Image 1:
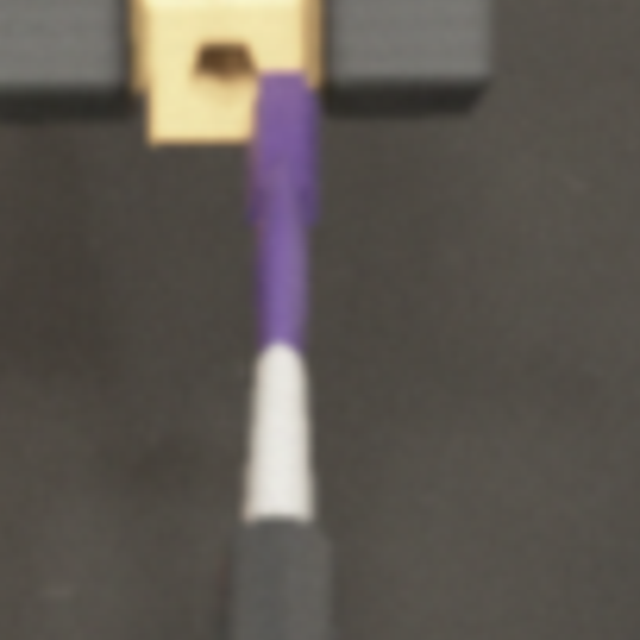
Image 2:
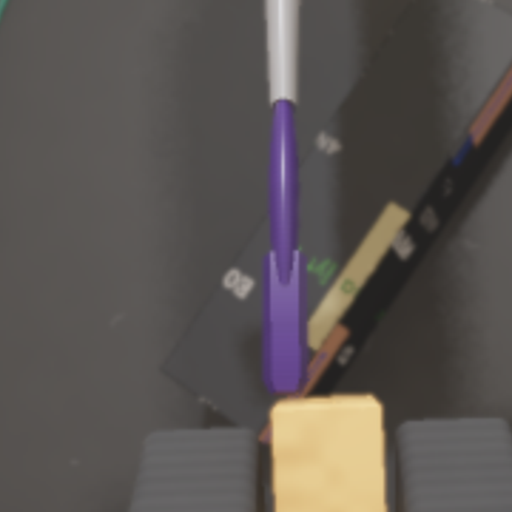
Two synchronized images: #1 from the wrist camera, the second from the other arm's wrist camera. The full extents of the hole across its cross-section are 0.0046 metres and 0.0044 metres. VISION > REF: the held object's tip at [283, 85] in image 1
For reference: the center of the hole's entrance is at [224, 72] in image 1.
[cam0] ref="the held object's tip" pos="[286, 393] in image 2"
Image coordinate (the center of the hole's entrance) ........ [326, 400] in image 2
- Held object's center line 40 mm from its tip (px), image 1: [277, 581]
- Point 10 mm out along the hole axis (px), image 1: [223, 143]
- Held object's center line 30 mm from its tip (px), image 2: [283, 68]
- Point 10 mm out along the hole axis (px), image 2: [321, 284]
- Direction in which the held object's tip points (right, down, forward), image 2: [0.02, 0.98, -0.18]
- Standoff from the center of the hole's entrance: 0.1 cm
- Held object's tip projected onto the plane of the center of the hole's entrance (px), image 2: [286, 401]
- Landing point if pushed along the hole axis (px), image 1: [283, 80]
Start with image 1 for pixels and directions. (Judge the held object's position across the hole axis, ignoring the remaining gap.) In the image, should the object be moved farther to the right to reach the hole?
No
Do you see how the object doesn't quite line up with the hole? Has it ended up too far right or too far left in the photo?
It's ended up too far right.
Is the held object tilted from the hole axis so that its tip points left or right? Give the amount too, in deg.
Right, 1°
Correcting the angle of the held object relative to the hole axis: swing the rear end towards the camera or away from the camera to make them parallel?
Towards
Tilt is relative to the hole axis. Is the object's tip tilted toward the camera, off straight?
Yes.
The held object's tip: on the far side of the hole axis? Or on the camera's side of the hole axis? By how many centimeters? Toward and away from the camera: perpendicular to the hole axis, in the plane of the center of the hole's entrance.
Far side, 0.1 cm
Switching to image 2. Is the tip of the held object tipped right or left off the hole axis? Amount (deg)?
Left, 1°
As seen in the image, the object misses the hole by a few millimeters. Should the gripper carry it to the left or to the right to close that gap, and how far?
To the right, 3 mm
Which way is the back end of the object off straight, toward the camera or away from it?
Away from the camera, by 11°.
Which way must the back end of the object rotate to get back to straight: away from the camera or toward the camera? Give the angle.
Toward the camera, 11°
